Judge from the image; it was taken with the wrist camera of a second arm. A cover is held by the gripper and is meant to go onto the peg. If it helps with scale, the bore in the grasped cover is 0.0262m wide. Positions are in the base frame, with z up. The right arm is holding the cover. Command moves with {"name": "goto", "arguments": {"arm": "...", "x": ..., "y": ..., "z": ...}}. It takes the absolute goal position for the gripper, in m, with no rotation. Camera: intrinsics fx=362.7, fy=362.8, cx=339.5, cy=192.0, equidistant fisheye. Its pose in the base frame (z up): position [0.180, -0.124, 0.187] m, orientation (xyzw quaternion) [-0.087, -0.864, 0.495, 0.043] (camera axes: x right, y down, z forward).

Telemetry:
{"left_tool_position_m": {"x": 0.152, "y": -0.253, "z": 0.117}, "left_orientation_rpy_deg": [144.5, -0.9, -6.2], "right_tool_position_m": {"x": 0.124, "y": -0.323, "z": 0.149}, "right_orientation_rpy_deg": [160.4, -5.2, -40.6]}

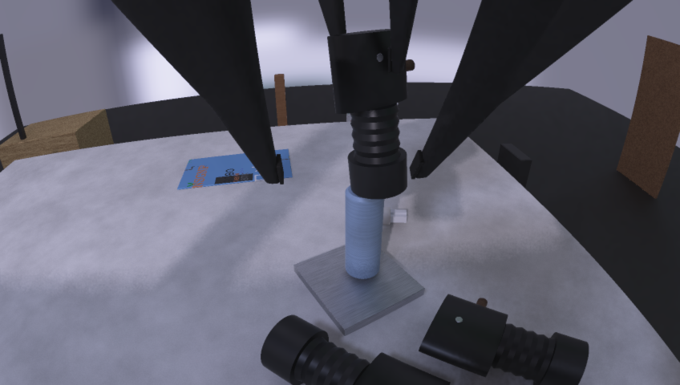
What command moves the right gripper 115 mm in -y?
{"name": "goto", "arguments": {"arm": "right", "x": 0.124, "y": -0.438, "z": 0.149}}
